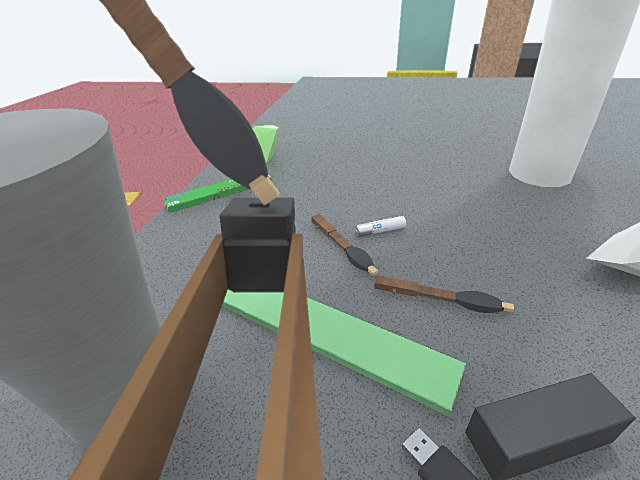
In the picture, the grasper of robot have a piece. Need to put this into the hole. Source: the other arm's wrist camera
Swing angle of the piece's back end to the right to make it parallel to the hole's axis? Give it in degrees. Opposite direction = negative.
34

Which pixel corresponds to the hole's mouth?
(259,205)

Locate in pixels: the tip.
(271,199)

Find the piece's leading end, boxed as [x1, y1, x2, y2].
[263, 192, 280, 206]

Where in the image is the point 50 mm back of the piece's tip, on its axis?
(139,22)

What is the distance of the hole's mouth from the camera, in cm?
10.1 cm

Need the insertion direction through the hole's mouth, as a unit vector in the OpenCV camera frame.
[0.00, 0.92, 0.39]

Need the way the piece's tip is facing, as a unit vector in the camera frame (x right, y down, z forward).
[0.56, 0.76, 0.34]

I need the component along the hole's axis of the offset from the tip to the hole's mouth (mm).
1.9 mm

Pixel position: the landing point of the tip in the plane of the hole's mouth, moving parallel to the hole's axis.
(272,205)
